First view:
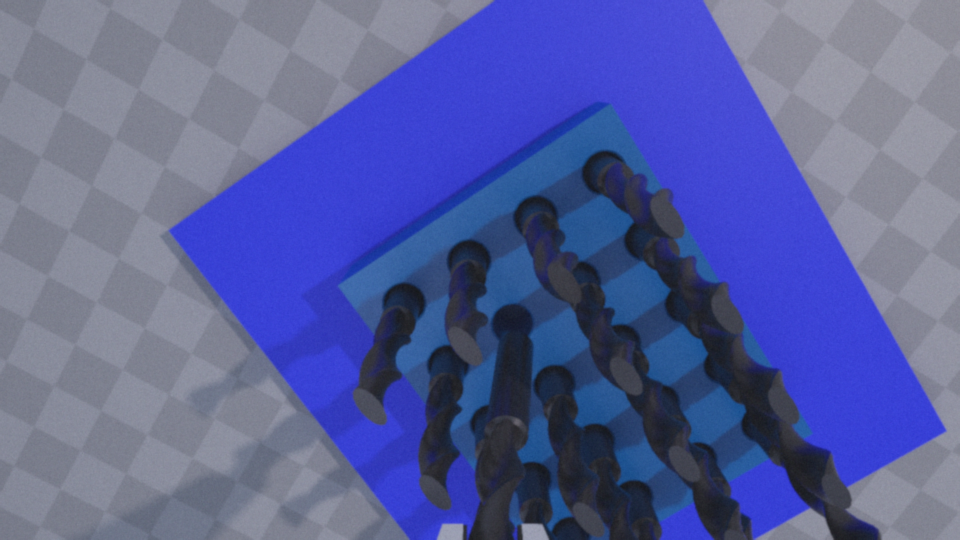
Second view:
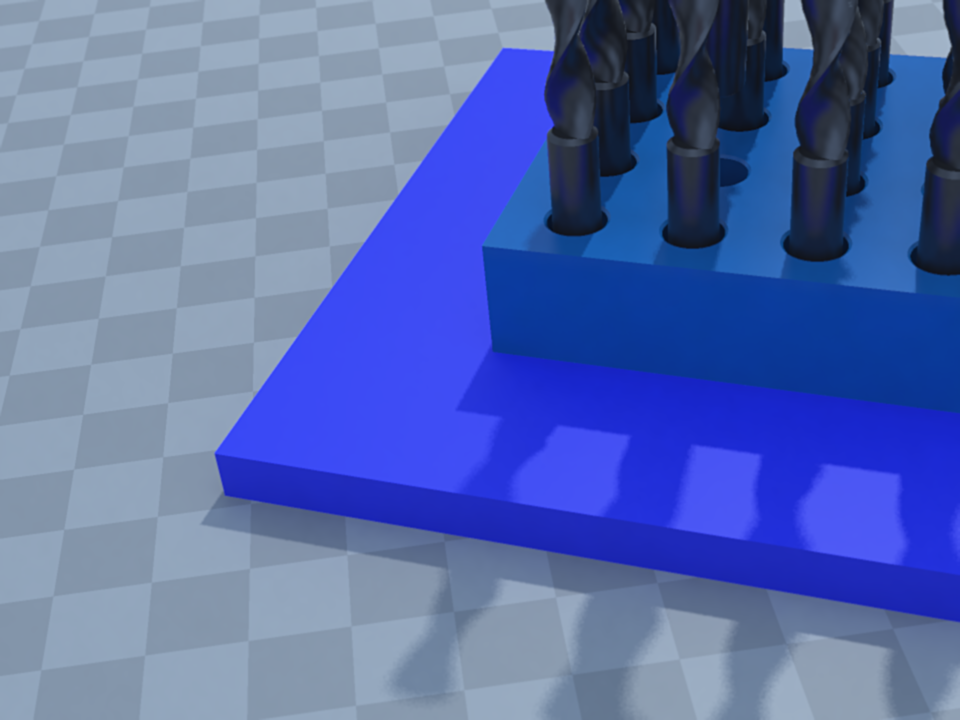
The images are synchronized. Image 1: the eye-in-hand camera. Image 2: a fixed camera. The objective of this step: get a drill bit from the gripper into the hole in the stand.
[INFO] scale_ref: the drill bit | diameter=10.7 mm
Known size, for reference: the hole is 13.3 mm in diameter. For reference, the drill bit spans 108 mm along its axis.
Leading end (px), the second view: [719, 85]
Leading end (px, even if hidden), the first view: [516, 345]
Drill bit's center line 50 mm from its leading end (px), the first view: [505, 440]
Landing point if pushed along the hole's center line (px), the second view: [718, 170]
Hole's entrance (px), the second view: [718, 170]
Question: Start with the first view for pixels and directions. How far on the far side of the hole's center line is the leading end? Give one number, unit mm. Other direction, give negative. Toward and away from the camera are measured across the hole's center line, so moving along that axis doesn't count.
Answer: +0.1
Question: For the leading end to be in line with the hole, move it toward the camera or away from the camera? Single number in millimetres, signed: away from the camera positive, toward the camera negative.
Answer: -0.1
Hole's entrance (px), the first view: [512, 324]
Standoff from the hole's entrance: 20.8 mm
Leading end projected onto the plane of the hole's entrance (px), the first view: [512, 324]
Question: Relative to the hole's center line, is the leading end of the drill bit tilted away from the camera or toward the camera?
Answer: Toward
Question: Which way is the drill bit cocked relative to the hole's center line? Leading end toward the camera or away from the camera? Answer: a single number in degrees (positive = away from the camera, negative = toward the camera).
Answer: -6
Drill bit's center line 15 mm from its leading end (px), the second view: [721, 26]
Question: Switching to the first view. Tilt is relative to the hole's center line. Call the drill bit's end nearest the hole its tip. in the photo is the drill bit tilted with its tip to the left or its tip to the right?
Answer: right
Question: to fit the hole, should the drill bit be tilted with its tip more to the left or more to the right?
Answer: left
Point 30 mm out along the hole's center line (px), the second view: [719, 45]
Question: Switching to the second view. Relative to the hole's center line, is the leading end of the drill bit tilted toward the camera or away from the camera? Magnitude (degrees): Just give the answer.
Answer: Away, 9°
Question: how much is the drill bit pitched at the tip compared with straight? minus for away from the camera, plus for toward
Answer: -9°
